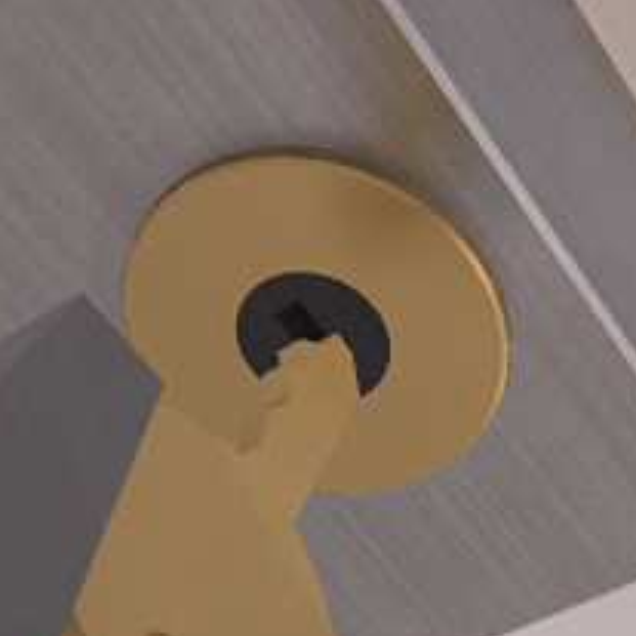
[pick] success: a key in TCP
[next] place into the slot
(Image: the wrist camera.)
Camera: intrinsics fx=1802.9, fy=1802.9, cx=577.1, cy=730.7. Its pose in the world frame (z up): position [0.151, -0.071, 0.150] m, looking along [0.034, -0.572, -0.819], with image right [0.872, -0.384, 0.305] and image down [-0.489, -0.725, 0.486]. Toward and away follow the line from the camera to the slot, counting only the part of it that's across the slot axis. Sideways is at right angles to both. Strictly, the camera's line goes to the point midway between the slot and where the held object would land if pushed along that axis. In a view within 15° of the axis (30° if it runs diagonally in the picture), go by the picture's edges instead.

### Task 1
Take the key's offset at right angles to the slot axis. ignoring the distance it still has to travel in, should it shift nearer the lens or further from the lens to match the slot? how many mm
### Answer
further from the lens, 6.2 mm

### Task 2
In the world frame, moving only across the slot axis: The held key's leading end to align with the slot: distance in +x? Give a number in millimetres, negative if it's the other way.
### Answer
-4.8

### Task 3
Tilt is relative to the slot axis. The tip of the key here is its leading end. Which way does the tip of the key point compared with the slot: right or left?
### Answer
Right

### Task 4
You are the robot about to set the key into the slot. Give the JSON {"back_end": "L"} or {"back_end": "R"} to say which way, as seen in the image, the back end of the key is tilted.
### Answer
{"back_end": "L"}

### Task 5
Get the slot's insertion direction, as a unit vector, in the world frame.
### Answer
[0.46, 0.08, -0.89]

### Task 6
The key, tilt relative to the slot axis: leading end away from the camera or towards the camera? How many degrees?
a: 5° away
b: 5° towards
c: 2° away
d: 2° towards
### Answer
a

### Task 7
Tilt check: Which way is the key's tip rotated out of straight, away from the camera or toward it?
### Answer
The tip is rotated 5° away from the camera.

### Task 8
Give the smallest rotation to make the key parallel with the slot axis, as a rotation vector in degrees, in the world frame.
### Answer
[7, 1, 3]

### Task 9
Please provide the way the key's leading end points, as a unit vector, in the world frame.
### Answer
[0.47, -0.05, -0.88]

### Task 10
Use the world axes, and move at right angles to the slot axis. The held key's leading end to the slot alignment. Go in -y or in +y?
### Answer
-y

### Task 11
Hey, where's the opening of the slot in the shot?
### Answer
x=313, y=340

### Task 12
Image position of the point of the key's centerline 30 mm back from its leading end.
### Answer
x=206, y=566

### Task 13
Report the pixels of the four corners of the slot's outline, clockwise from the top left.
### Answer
x=273, y=314, x=299, y=300, x=352, y=367, x=327, y=380

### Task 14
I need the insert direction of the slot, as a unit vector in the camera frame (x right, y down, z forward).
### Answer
[0.10, -0.71, 0.70]

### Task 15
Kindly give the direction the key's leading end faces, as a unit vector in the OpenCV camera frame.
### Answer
[0.16, -0.62, 0.77]

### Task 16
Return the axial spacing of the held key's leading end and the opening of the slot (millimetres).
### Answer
8.6 mm

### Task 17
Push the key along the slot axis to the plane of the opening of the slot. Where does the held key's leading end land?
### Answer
x=353, y=288
